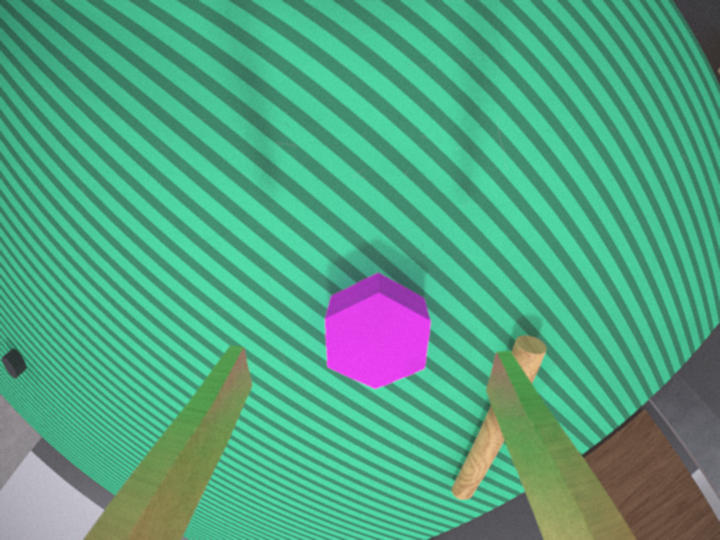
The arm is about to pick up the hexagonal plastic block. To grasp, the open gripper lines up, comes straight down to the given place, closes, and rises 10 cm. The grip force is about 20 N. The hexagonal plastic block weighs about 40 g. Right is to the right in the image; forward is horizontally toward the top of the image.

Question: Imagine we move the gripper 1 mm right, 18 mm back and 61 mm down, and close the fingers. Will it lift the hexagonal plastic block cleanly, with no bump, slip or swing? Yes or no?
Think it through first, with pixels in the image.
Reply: Open fingertips: (292, 321) and (451, 324)
Their height above the table: 7 mm
Way in: clear.
The fingers overlap it by 16 mm from their tips.
Width at the pads: 47 mm
Once gripped, the pads press on it head-on.
Weight: about 40 g
Center of mass: (376, 332), 2 mm horizontally from the middle of where it's gripped
The pads can hold that.
Answer: Yes

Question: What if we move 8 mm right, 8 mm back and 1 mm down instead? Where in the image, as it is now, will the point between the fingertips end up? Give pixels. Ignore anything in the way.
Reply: (393, 390)

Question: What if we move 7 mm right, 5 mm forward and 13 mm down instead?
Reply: (390, 340)
